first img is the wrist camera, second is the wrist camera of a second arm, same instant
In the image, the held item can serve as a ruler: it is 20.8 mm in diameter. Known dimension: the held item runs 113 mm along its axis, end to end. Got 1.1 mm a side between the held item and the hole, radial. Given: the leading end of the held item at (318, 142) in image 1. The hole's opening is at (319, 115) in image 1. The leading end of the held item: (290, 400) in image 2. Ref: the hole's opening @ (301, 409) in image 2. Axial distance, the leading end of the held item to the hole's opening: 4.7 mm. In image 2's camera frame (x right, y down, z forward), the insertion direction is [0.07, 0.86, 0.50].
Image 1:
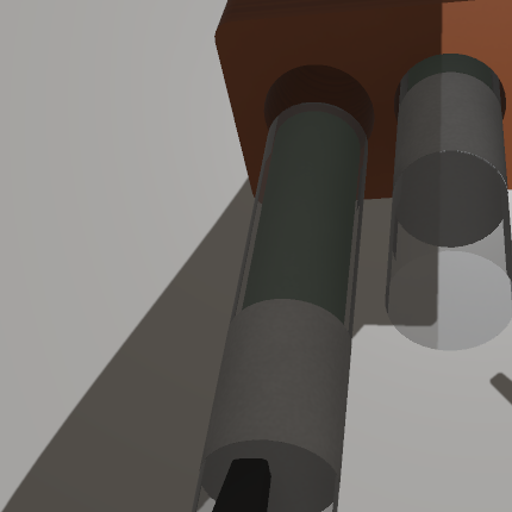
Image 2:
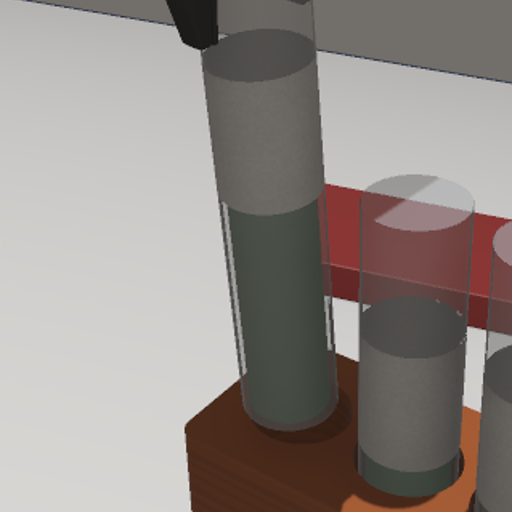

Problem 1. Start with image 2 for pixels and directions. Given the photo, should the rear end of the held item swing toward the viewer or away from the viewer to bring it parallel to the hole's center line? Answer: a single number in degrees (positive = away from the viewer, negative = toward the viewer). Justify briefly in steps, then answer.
Tip at (290, 400)
50 mm back along its center line: (273, 212)
If it were straight, that would be at (285, 203)
The difference has a component of 7.8 px toward the viewer
At about 2.56 px/mm, that's 7.8 / 2.56 = 3.0 mm
Its rear end leans asin(3.0 / 50) = 3° that way, so its tip points away from the viewer
Answer: 3
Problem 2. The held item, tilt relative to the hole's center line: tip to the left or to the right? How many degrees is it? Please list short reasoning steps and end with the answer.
Tip at (290, 400)
50 mm back along its center line: (273, 212)
If it were straight, that would be at (285, 203)
The difference has a component of 12.0 px to the left
At about 5.09 px/mm, that's 12.0 / 5.09 = 2.4 mm
Its rear end leans asin(2.4 / 50) = 3° that way, so its tip points to the right
Answer: Right, 3 degrees
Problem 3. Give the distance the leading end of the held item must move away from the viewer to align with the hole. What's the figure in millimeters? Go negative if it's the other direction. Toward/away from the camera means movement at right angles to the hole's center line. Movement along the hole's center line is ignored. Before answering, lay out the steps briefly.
Image 2: tip at (290, 400), hole at (301, 409)
Image 1: tip at (318, 142), hole at (319, 115)
Let g be the gap along the axis, d the offset away from image 2's camera, and s the offset to the right in image 2
s ≈ -2.3 mm
In image 2 it looks 1.9 mm out along the axis: 0.77 g + 0.64 d = 1.9
In image 1 it looks 5.3 mm out along the axis: 0.51 g - 0.49 d - 0.71 s = 5.3
Solving: g = 4.7 mm, d = -2.6 mm
Answer: 2.6
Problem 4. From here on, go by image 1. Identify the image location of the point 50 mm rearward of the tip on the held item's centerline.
(293, 315)
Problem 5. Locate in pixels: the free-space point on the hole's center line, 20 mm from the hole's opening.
(309, 168)
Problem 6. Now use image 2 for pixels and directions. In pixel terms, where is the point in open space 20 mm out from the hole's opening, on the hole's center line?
(299, 336)
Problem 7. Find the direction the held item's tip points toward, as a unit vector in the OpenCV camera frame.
[0.12, 0.83, 0.55]
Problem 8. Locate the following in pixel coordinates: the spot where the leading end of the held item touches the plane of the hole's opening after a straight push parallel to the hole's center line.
(291, 417)
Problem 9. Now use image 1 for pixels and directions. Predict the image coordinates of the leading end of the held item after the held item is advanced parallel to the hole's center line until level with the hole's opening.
(320, 130)
